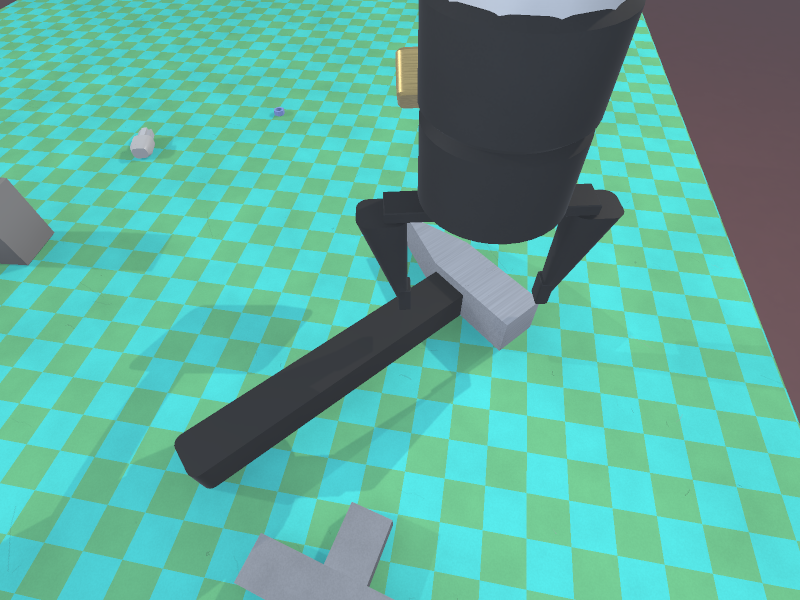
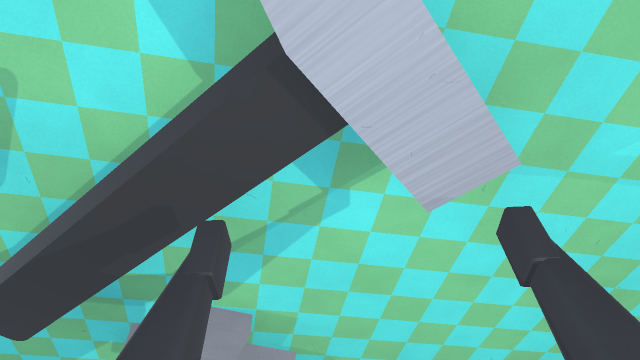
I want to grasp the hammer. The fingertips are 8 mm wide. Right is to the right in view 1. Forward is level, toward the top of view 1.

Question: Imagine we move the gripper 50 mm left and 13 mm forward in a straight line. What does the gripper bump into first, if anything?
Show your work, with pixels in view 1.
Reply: Path of the gripper's tip: [471, 299] to [386, 283]
Height above the table: 44 mm to 44 mm
Nothing is in the way.
Answer: Nothing
